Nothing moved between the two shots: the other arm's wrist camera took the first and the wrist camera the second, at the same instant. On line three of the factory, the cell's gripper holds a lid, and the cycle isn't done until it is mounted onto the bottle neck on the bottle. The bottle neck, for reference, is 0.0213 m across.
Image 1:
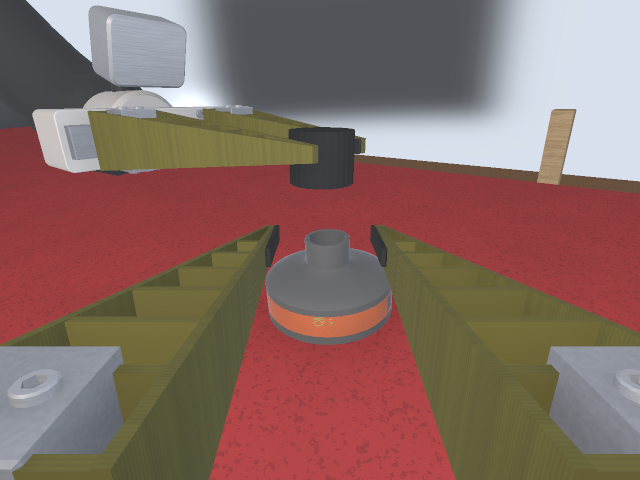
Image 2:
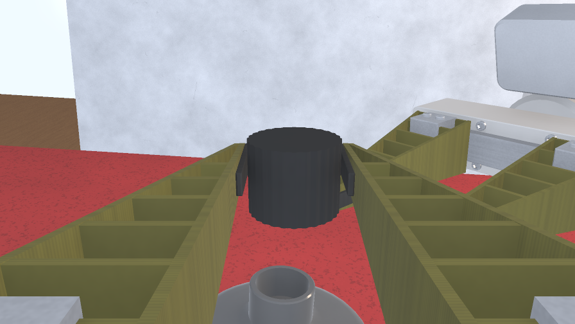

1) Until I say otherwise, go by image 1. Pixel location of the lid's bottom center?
(321, 182)
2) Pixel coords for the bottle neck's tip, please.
(327, 237)
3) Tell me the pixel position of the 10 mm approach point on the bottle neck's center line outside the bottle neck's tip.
(326, 216)
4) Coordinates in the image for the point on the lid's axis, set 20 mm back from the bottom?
(321, 134)
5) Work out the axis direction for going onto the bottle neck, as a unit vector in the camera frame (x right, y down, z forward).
[0.04, 0.92, 0.40]
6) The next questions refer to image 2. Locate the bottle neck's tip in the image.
(282, 282)
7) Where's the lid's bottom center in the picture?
(293, 208)
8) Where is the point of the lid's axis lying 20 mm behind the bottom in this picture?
(294, 144)
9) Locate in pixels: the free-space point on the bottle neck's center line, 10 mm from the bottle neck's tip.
(284, 255)
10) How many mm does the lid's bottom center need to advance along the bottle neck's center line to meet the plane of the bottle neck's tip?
26.6 mm
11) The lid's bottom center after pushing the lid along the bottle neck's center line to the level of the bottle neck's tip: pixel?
(288, 283)
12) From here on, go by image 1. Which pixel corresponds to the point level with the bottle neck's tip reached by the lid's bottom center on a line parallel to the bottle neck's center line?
(324, 238)
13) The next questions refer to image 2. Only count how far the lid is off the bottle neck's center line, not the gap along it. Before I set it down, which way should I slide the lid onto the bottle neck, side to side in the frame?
Left
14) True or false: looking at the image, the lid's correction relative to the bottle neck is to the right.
False
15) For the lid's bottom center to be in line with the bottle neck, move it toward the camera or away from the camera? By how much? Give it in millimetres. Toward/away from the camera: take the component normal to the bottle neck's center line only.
away, 0.1 mm
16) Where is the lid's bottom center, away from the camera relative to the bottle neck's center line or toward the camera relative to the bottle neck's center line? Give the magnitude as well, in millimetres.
toward, 0.1 mm
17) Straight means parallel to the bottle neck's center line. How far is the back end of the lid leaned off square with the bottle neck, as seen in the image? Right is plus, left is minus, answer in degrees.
-3°
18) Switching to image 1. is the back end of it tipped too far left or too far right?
right
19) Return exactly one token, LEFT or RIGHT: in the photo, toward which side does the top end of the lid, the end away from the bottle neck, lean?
RIGHT
